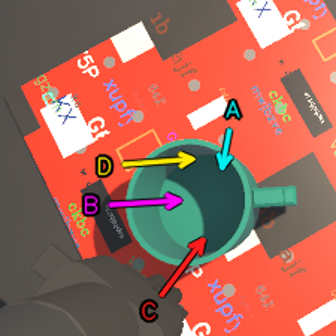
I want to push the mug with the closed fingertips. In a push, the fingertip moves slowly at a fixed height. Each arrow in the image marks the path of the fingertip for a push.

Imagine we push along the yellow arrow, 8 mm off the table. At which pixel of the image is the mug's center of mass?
[209, 201]

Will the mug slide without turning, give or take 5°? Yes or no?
No
